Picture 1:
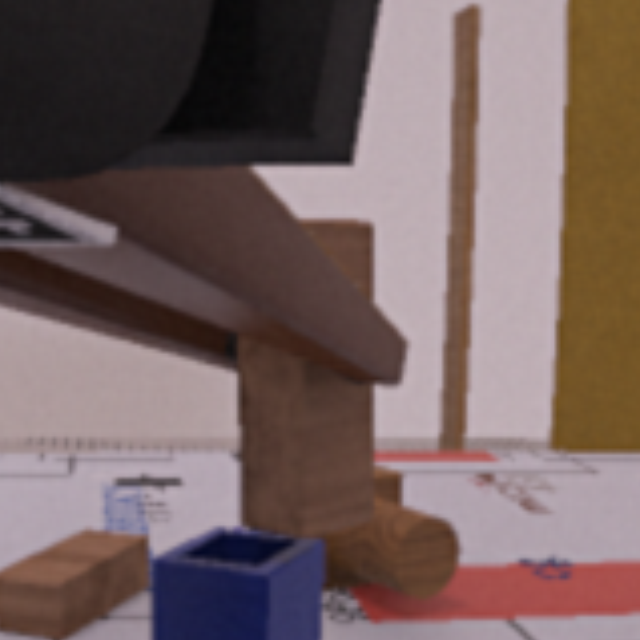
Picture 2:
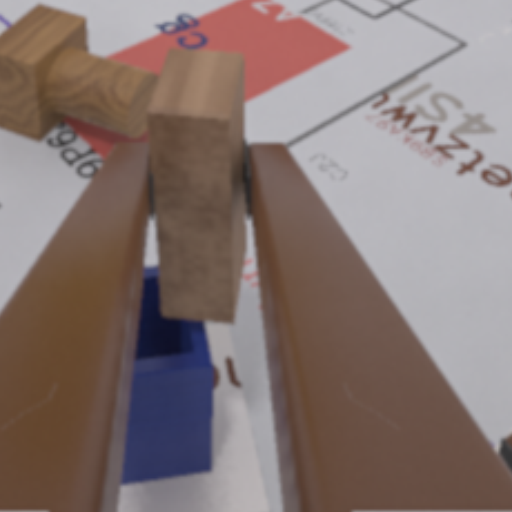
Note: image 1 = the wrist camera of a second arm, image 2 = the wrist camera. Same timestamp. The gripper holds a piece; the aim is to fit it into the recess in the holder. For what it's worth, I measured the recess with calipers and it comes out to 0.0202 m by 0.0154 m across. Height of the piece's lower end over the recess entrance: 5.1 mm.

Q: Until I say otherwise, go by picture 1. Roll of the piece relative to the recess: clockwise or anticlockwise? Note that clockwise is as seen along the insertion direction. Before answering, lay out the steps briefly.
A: Across its bottom, its midline runs from (280, 520) to (336, 530)
Matched to the recess, that would run from (273, 522) to (342, 527)
So it's rolled about 19° clockwise
=> clockwise
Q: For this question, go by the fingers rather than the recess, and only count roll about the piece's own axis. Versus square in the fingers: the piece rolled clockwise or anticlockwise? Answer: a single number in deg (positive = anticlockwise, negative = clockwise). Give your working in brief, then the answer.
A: Across its bottom, its midline runs from (280, 520) to (336, 530)
Square in the fingers, that would run from (276, 521) to (340, 529)
So it's rolled about 10° clockwise
=> -10
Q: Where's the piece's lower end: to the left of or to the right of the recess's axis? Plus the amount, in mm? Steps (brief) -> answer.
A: Bottom at (307, 525), recess at (240, 548)
Gap along the axis ≈ 5.1 mm
Pushed straight in, it lands at (307, 554)
Its miss has a component of 66.7 px to the right
Scale that way ≈ 5.69 px/mm
Offset = 66.7 / 5.69 = 11.7 mm
=> 11.7 mm right
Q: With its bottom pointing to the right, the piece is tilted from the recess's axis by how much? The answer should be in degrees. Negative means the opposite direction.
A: 2
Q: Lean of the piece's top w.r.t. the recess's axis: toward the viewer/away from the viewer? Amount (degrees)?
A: 1° away
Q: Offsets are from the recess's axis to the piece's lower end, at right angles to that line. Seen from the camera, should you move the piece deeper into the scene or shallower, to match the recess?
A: Deeper
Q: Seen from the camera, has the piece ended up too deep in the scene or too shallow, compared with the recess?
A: Too shallow
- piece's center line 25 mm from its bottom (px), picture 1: (307, 380)
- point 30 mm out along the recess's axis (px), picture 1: (243, 378)
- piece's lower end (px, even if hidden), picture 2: (206, 284)
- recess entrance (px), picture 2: (149, 315)
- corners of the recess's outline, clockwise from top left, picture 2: (108, 281), (180, 272), (194, 352), (116, 363)
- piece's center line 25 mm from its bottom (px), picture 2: (202, 193)
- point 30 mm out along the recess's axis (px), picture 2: (146, 206)
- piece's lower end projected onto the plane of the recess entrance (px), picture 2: (206, 302)
